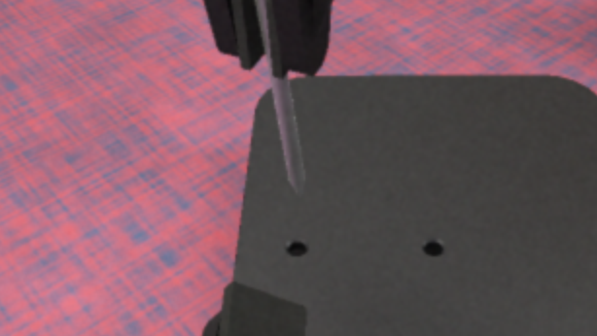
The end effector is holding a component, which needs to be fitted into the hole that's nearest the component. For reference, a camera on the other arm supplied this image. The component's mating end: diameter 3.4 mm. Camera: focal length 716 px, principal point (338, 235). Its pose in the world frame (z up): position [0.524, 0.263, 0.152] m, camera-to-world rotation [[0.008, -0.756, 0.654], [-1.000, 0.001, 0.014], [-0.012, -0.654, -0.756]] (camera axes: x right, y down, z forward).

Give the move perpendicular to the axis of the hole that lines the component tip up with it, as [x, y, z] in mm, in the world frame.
[-1.9, 1.4, 0.0]
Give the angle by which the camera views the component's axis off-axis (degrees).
46
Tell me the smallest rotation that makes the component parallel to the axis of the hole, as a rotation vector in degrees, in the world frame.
[4, -2, 0]
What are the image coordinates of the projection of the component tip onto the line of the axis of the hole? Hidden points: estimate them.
(293, 202)
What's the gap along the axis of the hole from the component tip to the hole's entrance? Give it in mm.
14.8 mm
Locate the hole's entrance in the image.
(297, 247)
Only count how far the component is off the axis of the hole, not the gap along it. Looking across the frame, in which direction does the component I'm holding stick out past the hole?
To the right.
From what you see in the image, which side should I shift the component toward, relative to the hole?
The left
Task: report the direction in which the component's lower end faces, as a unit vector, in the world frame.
[-0.03, -0.08, -1.00]
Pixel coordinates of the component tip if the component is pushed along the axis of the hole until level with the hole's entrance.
(303, 240)
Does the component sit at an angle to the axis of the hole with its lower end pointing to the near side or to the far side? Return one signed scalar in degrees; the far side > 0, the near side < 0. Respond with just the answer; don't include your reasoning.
-2
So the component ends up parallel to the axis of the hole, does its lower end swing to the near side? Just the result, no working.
No
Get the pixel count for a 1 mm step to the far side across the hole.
3.3
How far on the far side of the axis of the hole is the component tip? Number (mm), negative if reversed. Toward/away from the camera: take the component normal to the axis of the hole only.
1.7
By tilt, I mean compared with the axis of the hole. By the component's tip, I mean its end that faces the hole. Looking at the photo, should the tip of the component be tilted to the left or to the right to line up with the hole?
To the left.
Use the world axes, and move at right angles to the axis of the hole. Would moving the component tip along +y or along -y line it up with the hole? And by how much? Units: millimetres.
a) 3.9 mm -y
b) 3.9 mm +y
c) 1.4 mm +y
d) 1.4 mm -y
c
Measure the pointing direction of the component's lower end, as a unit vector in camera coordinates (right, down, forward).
[0.09, 0.68, 0.73]
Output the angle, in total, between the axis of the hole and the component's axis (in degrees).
5
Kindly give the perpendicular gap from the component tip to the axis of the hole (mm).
2.4
